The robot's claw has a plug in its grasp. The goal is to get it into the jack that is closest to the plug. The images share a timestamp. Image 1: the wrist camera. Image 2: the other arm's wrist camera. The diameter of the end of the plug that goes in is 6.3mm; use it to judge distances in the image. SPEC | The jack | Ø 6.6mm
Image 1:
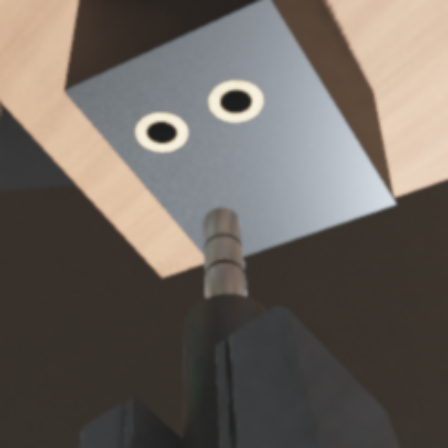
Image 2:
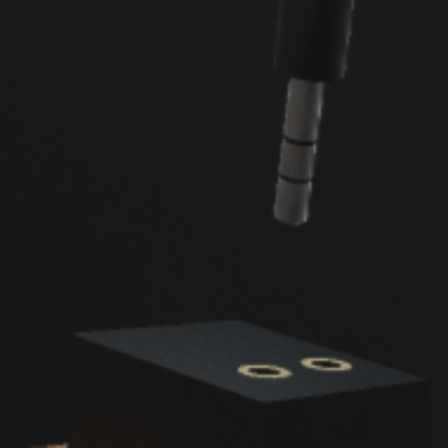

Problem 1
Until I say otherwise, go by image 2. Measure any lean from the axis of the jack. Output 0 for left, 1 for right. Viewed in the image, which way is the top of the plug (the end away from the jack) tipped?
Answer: 1
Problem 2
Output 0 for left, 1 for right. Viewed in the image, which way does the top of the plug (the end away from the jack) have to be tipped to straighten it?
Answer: 0
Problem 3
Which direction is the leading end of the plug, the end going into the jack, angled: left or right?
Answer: left
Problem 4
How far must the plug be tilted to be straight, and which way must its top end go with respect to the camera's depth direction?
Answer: 15.5 degrees, top end away from the camera
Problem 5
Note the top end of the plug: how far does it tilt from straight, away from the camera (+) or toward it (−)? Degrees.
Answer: -15.5°
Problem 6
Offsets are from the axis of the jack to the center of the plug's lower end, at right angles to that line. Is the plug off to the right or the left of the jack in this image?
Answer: The right
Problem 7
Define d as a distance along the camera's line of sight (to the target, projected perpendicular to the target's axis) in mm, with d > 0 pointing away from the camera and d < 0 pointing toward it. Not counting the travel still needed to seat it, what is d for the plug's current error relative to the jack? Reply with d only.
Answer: 2.0
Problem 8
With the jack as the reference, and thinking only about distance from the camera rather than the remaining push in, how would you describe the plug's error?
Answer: Further from the camera than the target
